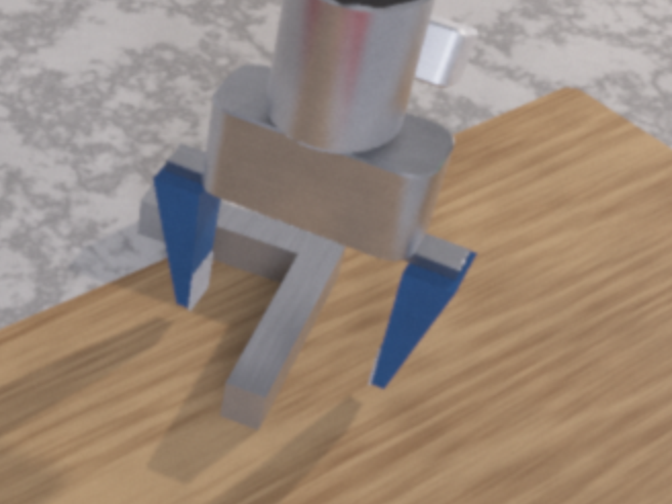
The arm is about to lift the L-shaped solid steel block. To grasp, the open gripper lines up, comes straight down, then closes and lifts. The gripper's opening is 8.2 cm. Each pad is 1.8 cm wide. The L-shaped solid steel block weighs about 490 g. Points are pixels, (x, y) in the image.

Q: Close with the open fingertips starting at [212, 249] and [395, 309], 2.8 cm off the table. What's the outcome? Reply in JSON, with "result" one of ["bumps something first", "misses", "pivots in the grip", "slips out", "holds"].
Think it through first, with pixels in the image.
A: Way in: clear.
Between the pads: nothing. They close 0.7 cm short of it.
Answer: {"result": "misses"}
